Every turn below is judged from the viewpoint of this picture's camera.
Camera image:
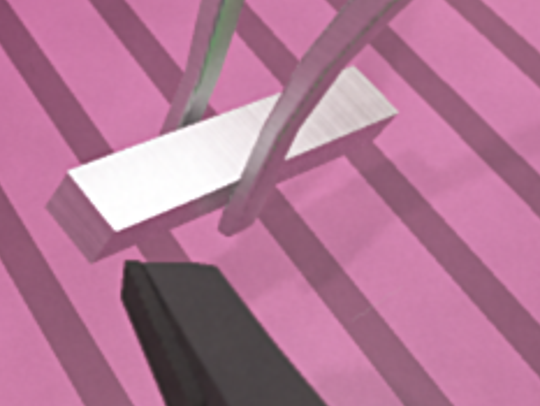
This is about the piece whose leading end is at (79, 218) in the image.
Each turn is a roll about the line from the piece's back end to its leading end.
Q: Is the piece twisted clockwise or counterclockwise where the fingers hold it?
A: clockwise

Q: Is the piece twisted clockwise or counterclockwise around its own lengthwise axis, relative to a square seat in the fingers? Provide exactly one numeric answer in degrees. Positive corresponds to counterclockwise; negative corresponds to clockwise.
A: -14
